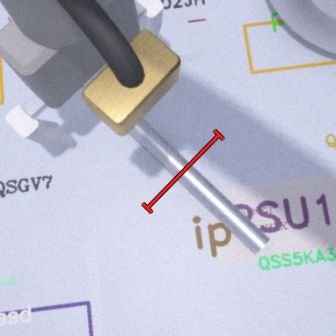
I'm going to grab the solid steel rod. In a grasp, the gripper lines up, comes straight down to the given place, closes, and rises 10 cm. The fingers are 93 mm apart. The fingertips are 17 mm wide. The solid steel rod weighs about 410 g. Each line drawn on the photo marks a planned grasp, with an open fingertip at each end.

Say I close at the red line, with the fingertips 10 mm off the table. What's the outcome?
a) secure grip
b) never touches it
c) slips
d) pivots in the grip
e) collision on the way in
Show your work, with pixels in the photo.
Open fingertips: (147, 208) and (218, 134)
Way in: clear.
The fingers overlap it by 9 mm from their tips.
Width at the pads: 18 mm
Once gripped, the pads press on it about 5° from head-on.
Weight: about 410 g
Center of mass: (183, 171), 1 mm horizontally from the middle of where it's gripped
The pads can hold that.
Answer: a
